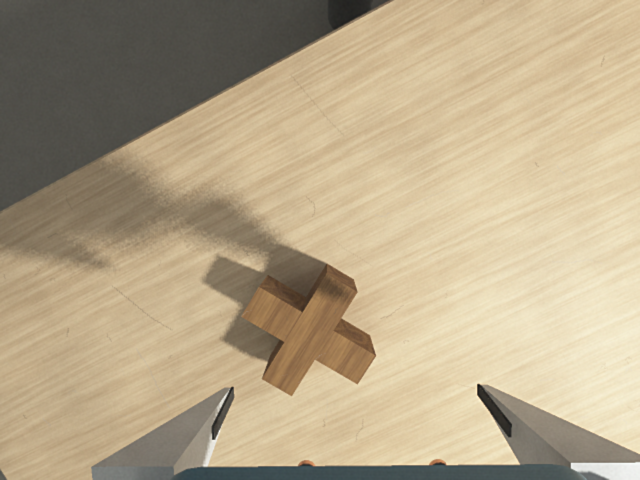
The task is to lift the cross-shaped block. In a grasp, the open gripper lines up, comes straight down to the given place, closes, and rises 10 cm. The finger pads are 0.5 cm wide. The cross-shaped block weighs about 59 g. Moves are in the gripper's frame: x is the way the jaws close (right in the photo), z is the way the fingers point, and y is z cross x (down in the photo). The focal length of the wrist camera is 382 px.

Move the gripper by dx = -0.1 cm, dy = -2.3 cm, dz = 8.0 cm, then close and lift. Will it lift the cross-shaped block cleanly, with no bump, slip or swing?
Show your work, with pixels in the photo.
Open fingertips: (261, 293) and (427, 290)
Their height above the table: 1.5 cm
Way in: a finger hits the cross-shaped block at (253, 297).
Answer: No
